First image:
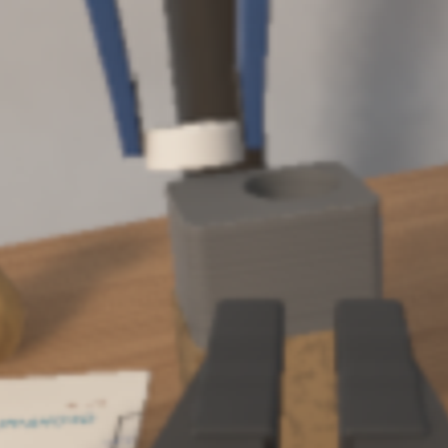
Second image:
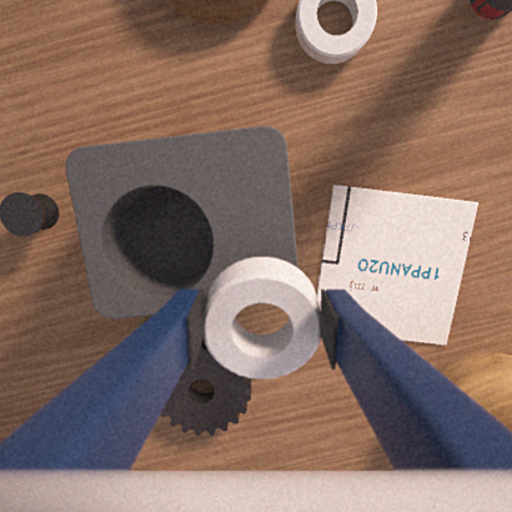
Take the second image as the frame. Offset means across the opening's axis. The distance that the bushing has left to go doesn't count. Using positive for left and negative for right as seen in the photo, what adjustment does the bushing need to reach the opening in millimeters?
+34.0 mm
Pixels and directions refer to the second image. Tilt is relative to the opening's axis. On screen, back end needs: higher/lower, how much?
Higher, 12°
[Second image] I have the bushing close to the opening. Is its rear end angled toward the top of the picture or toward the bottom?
Bottom
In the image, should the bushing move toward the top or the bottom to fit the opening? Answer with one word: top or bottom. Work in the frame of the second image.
top
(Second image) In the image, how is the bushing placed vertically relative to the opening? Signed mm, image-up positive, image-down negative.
-20.9 mm
